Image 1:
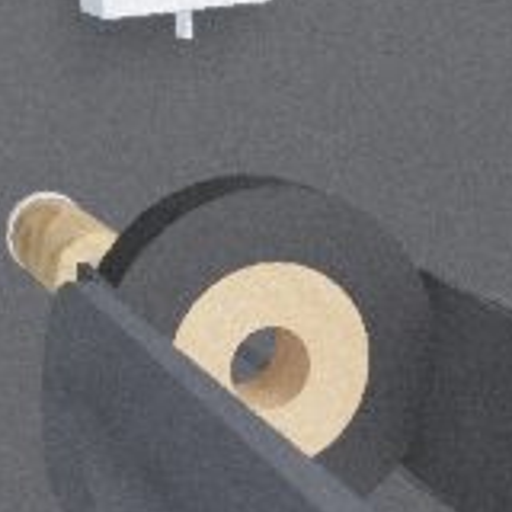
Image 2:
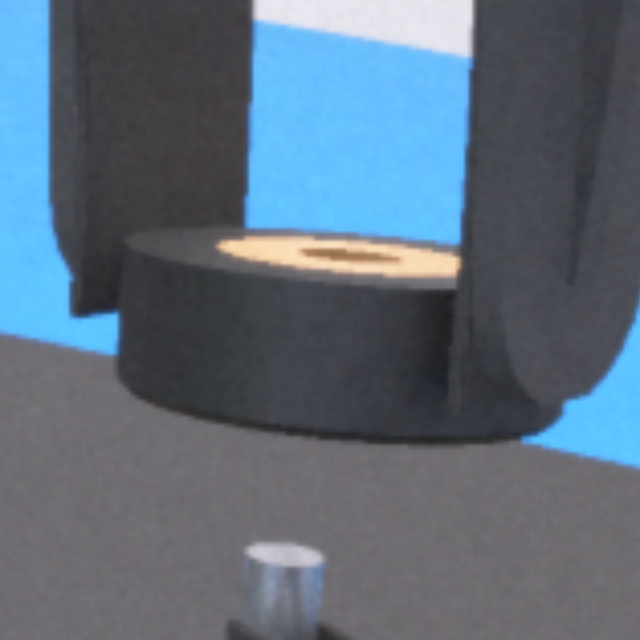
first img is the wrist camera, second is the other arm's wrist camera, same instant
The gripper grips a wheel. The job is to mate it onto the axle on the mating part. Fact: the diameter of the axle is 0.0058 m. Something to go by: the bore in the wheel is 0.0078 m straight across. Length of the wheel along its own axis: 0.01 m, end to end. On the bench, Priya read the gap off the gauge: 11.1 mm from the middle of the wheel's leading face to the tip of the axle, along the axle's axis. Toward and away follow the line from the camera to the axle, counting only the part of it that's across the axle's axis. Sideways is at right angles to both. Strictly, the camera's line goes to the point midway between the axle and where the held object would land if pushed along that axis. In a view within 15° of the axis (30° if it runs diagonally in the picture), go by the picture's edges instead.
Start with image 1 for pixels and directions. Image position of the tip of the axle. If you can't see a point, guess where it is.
x=198, y=359

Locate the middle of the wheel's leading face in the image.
x=238, y=344

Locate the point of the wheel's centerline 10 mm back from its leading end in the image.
x=268, y=367

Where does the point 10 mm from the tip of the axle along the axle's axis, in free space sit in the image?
x=227, y=383

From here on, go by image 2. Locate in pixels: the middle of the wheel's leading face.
x=339, y=399

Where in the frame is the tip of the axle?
x=285, y=554

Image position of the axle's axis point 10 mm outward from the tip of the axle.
x=298, y=420

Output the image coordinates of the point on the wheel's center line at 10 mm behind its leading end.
x=349, y=262

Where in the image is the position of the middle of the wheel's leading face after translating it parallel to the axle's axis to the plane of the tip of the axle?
x=324, y=547

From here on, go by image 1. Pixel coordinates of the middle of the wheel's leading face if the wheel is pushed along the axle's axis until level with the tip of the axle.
x=205, y=319

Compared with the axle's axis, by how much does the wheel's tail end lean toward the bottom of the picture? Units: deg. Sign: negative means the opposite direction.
-1.2

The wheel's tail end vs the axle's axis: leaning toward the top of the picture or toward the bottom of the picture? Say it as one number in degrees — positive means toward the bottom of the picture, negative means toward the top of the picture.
-1.2

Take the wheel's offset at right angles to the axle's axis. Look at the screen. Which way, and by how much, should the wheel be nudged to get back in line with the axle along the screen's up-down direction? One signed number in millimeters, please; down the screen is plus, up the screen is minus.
+4.2 mm

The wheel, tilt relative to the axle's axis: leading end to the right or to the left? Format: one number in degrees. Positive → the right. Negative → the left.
1.6

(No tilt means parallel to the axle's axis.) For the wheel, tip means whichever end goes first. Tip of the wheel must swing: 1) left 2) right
1

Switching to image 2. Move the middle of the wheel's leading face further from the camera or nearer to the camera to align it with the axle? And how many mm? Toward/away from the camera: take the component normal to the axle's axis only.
3.1 mm nearer

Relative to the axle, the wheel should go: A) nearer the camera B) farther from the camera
A
